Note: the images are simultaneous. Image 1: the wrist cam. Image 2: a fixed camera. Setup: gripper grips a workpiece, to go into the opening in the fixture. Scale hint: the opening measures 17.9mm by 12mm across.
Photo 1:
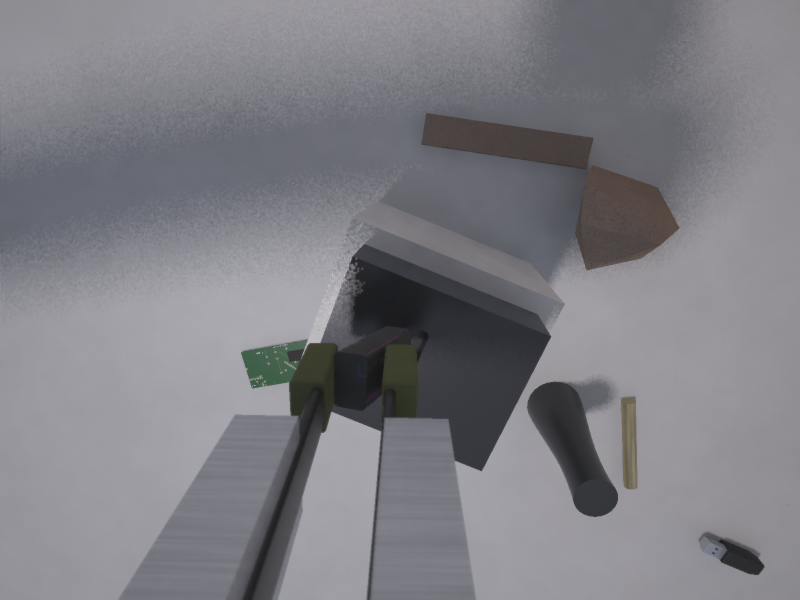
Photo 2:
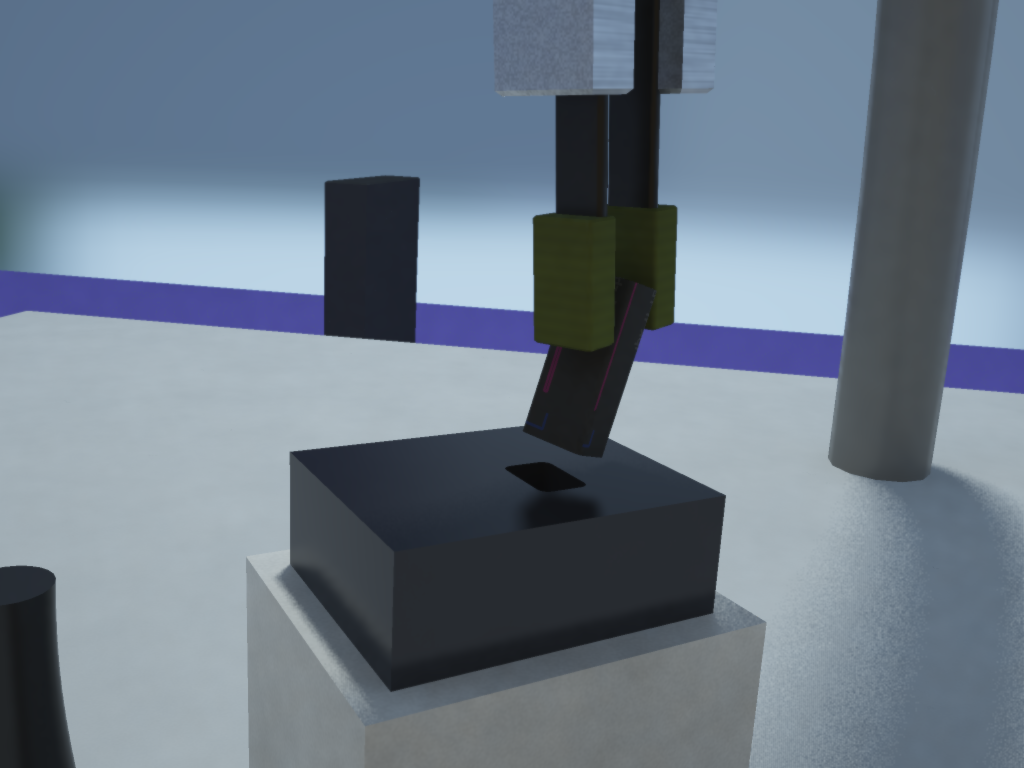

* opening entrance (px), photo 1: (406, 348)
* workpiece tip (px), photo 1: (396, 350)
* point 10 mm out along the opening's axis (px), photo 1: (404, 358)
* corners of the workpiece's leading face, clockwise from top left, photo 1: (383, 325), (411, 329), (409, 374), (382, 370)
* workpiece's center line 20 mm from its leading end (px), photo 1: (374, 364)
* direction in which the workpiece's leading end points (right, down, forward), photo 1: [0.35, -0.14, 0.93]
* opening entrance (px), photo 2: (544, 476)
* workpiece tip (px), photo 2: (562, 444)
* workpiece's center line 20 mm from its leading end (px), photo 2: (590, 357)
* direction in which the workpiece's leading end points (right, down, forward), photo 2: [-0.30, 0.95, 0.09]
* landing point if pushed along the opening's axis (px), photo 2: (560, 475)
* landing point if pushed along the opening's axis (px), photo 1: (398, 342)
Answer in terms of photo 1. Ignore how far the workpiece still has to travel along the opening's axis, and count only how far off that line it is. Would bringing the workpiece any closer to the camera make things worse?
Yes
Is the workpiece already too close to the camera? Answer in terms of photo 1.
Yes
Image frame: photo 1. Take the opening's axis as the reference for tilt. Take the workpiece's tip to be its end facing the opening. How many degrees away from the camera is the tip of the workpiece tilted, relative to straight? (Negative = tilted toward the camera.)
3°
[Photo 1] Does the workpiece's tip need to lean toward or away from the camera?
It needs to lean toward the camera.
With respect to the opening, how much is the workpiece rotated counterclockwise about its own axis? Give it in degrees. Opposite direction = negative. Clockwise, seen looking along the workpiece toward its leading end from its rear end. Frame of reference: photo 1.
20
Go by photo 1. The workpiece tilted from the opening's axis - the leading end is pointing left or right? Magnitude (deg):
17° right
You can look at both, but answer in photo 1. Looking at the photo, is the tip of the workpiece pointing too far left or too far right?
It's pointing too far right.
